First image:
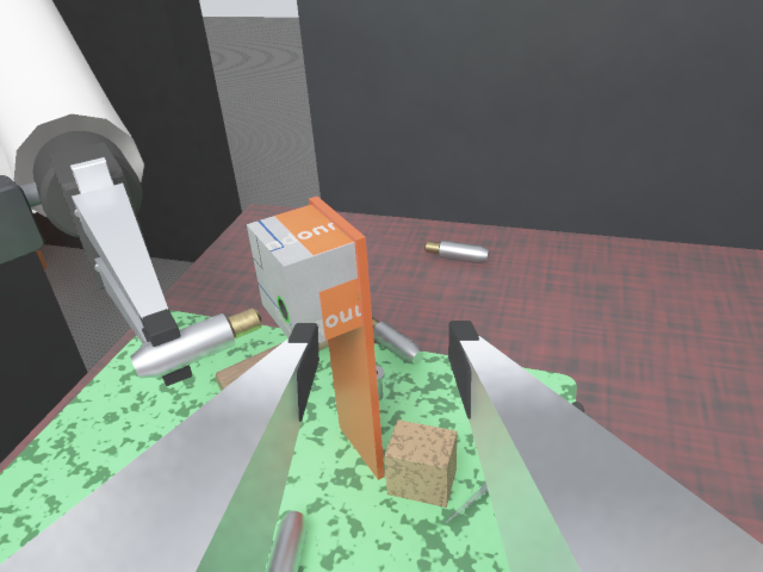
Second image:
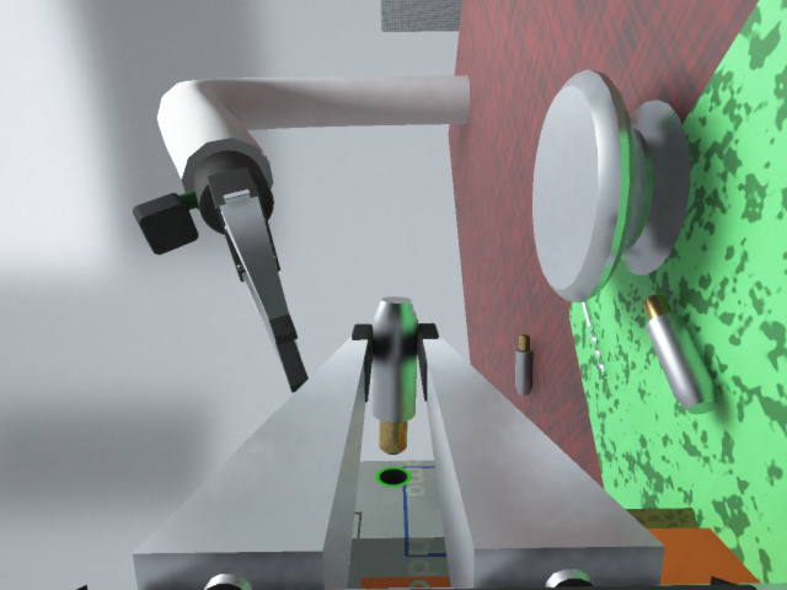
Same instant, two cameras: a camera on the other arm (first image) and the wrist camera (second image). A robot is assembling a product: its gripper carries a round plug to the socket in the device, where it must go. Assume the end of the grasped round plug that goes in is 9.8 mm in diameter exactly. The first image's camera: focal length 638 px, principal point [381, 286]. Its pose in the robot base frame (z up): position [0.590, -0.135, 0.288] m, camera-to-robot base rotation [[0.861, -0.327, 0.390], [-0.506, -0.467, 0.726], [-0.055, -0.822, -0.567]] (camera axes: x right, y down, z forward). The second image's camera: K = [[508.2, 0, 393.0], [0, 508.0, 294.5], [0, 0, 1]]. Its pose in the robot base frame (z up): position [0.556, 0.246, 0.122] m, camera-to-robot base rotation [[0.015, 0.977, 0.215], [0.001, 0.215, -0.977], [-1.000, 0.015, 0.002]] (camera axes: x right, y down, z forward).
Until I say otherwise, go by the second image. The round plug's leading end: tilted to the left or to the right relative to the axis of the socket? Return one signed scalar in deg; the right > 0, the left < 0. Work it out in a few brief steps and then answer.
Leading end at [392, 449]
50 mm back along its center line: [395, 310]
If it were straight, that would be at [390, 310]
The difference has a component of 5.5 px to the right
At about 3.05 px/mm, that's 5.5 / 3.05 = 1.8 mm
Its tail end leans asin(1.8 / 50) = 2° that way, so its leading end points to the left
=> -2
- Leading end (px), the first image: [259, 317]
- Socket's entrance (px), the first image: [283, 309]
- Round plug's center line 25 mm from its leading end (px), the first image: [203, 339]
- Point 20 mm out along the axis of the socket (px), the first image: [240, 325]
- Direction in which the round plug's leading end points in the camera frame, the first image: [0.86, -0.36, 0.37]
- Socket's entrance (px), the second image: [393, 476]
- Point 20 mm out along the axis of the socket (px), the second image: [392, 424]
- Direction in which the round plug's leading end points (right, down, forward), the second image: [-0.02, 0.98, 0.22]
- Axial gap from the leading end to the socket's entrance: 10.9 mm
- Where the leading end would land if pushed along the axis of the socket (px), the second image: [393, 478]
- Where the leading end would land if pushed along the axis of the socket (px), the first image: [282, 308]
